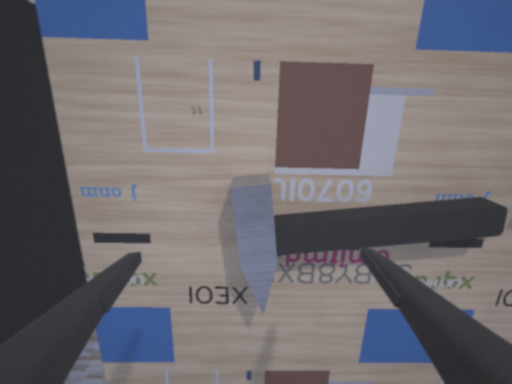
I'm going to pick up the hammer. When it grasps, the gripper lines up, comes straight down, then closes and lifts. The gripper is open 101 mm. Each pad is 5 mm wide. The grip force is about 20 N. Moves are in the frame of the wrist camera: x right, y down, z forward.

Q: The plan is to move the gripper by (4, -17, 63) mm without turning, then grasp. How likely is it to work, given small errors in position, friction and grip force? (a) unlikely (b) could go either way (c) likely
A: c
